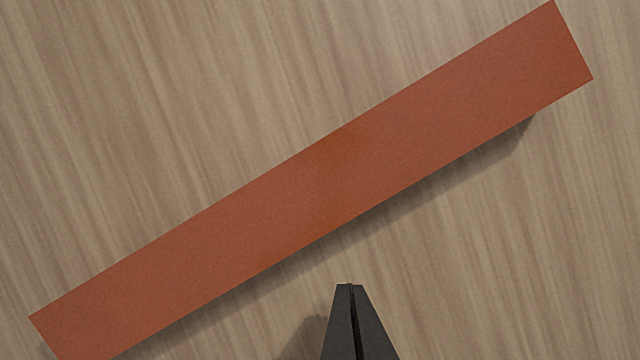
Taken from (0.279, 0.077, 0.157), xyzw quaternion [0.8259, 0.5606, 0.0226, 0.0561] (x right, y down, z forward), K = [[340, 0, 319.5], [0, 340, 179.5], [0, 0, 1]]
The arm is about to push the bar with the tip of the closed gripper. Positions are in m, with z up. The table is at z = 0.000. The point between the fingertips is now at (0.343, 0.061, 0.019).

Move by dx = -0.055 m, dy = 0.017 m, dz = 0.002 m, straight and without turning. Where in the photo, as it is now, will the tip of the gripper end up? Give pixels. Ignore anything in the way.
(338, 158)

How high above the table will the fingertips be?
0.021 m

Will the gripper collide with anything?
Yes.
